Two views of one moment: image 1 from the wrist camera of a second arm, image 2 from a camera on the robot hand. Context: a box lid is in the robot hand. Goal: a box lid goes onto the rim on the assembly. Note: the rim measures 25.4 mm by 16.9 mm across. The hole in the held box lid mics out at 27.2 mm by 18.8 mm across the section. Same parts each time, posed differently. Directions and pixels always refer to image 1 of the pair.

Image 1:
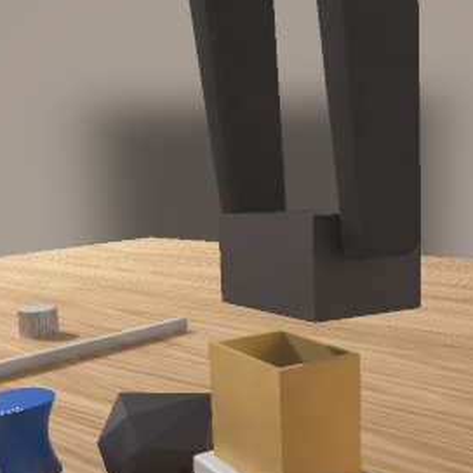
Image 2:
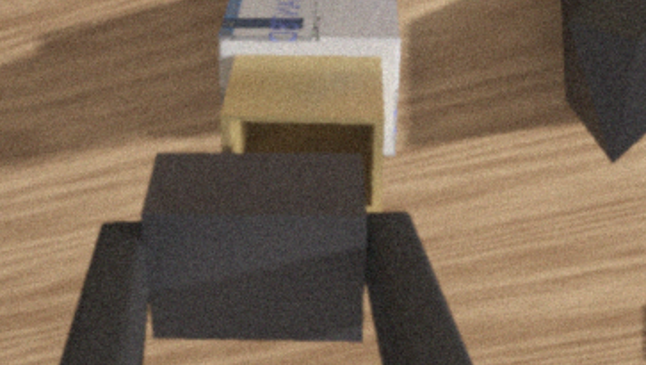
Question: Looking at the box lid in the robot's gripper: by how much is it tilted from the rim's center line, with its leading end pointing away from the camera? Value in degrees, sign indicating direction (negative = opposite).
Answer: -2.8

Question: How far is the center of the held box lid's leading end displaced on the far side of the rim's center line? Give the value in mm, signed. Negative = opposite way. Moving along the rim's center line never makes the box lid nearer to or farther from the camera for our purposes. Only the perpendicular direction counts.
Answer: -2.8

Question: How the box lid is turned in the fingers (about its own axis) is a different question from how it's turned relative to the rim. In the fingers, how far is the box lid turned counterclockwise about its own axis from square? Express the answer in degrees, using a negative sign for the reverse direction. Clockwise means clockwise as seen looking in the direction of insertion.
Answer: 0.1
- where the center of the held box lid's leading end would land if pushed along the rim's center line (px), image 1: [316, 350]

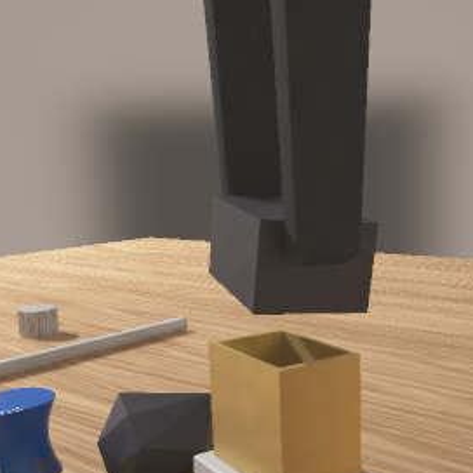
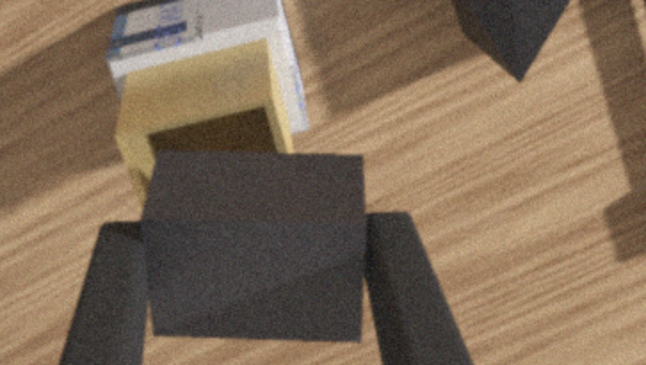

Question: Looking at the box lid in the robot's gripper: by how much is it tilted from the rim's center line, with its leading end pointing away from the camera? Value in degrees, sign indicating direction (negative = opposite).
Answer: 3.5

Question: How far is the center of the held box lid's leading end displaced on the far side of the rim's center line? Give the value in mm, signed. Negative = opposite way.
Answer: 8.9

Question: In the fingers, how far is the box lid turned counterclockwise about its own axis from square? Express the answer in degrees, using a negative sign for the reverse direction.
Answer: 0.3
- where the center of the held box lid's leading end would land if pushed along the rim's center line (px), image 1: [283, 336]
